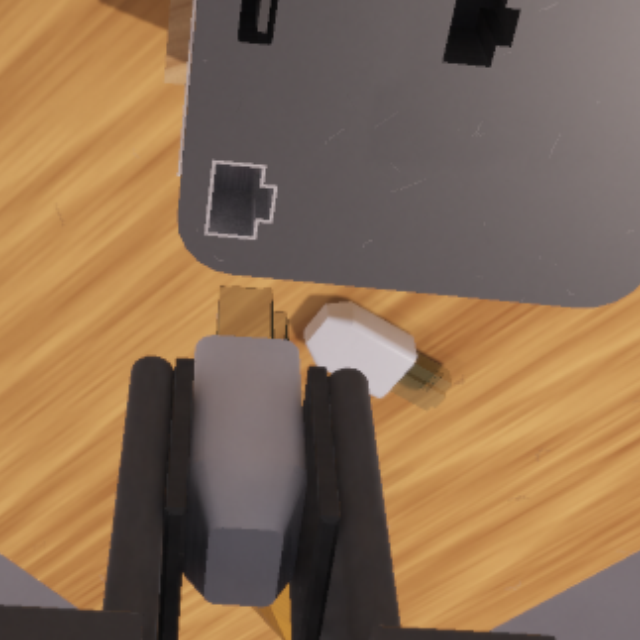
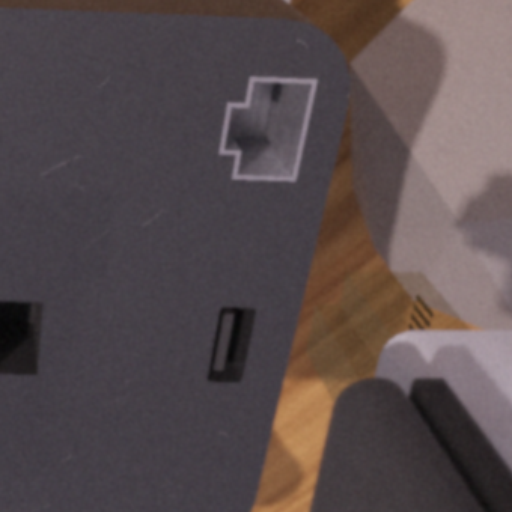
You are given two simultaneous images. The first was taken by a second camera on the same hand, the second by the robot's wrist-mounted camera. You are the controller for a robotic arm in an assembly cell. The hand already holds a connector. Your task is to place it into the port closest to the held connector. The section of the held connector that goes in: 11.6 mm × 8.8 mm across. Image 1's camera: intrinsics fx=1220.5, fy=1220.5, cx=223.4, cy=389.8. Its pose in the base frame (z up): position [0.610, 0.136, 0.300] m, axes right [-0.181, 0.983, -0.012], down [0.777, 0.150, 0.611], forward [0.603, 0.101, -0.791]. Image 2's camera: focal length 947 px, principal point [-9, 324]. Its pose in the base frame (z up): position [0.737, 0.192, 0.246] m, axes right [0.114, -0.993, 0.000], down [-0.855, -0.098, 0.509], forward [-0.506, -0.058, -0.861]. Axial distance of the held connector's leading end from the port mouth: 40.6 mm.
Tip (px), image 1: [242, 324]
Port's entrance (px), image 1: [234, 200]
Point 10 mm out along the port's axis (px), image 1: [234, 233]
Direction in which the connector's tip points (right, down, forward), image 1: [0.01, -0.61, 0.79]
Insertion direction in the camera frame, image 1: [0.01, -0.61, 0.79]
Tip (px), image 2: [369, 326]
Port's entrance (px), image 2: [273, 130]
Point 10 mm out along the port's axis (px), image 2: [295, 158]
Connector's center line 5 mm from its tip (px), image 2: [389, 356]
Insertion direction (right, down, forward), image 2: [0.00, -0.51, 0.86]
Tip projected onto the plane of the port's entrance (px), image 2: [261, 165]
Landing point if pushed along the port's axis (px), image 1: [242, 174]

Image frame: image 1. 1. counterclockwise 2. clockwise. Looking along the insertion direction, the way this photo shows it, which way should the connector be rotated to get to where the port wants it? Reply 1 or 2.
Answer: 2

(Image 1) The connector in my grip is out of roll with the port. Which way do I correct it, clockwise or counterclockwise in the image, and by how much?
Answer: Clockwise, by 2.2°.

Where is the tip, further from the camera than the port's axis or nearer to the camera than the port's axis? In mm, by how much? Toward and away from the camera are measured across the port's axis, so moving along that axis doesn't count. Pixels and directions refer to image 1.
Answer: Nearer, 4.6 mm

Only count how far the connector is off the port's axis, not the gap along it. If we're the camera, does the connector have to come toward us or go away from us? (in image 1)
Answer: away from us
